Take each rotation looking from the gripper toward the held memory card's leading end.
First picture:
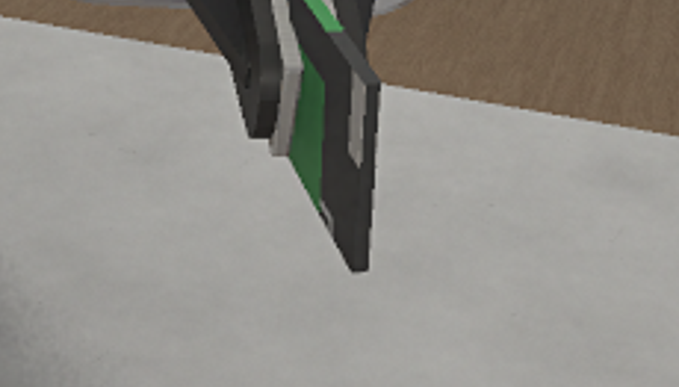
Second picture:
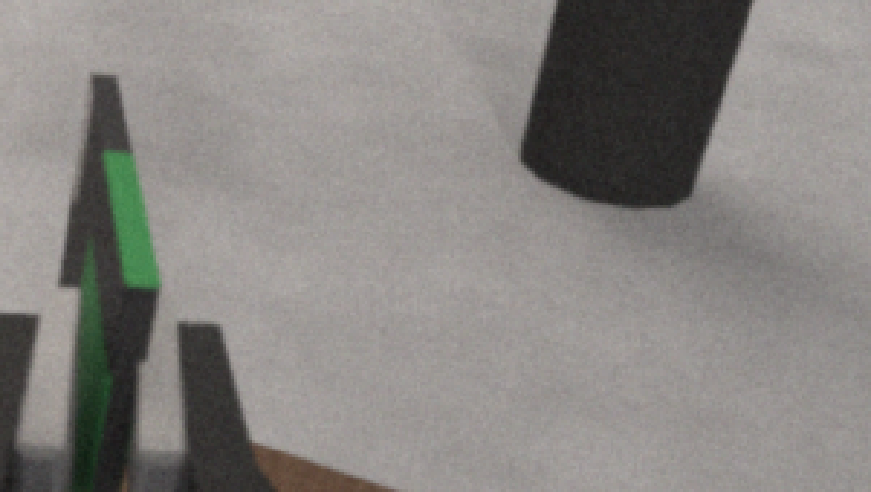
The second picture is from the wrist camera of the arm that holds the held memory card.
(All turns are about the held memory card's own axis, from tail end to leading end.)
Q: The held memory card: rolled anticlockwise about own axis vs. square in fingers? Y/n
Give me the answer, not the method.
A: No
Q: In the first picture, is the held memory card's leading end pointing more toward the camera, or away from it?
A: Toward
